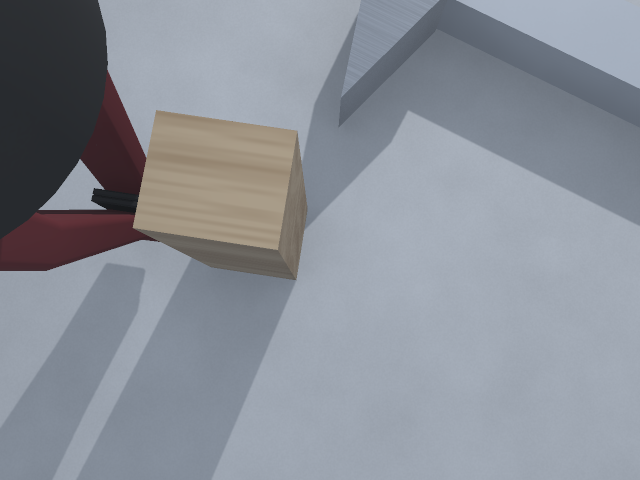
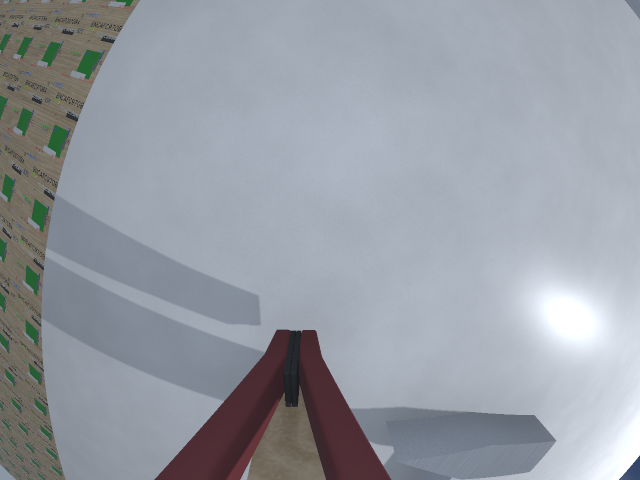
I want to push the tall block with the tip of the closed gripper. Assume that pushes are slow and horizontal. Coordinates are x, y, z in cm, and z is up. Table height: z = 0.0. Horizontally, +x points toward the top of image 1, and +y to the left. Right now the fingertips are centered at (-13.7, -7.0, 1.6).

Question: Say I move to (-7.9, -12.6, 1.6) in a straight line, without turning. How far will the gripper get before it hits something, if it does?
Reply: About 2.5 cm
